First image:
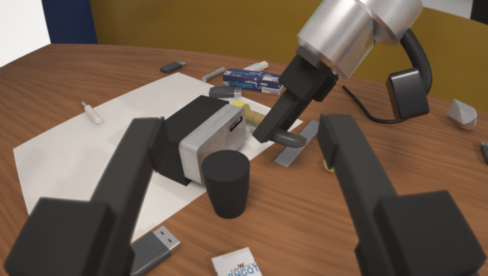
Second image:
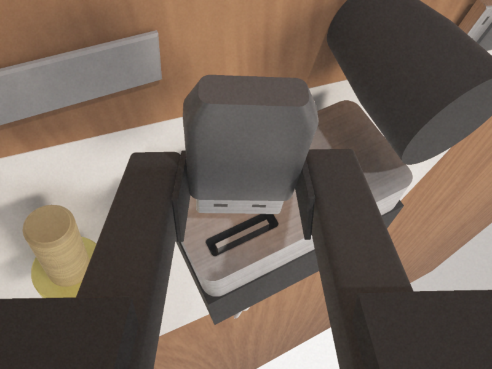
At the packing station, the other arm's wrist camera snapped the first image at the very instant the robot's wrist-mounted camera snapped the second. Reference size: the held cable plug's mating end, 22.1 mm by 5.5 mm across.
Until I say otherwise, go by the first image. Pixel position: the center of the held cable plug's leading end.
[256, 128]
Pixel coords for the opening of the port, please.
[236, 123]
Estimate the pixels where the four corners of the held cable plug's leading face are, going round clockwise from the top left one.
[250, 126], [262, 125], [261, 131], [249, 132]
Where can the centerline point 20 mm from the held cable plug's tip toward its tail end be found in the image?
[275, 135]
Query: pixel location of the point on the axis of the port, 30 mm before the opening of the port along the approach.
[265, 131]
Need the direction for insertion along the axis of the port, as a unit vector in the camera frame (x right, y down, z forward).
[-0.87, -0.26, 0.41]
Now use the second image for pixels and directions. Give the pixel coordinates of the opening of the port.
[242, 232]
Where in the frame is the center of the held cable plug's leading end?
[238, 204]
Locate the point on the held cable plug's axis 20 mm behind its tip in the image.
[243, 165]
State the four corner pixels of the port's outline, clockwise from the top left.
[204, 240], [270, 209], [280, 225], [213, 257]
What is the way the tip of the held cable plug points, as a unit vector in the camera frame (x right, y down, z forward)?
[-0.07, 0.48, 0.88]
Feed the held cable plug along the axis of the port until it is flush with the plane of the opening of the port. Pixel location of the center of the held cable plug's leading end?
[239, 232]
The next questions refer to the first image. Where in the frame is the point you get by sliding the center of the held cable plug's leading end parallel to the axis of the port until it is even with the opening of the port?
[236, 123]
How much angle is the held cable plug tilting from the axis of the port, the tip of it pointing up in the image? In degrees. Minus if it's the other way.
1
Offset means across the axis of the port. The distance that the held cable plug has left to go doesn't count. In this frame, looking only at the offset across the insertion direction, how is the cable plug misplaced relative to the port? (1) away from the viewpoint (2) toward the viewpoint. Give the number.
1
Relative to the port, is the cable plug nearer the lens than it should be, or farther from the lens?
Farther
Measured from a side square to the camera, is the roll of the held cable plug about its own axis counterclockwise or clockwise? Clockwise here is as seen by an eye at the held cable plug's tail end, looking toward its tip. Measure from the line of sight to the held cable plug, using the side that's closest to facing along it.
counterclockwise
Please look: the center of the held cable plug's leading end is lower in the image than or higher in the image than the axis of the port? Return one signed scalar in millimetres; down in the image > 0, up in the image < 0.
-0.2
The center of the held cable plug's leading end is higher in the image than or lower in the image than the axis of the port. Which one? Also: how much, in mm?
0.2 mm higher
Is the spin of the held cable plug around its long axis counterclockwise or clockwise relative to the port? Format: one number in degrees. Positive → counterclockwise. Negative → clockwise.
-26
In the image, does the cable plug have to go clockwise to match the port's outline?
No.
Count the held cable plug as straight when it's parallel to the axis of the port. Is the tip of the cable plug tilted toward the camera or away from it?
away
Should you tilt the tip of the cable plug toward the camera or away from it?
toward
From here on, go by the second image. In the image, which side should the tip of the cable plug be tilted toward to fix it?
Right
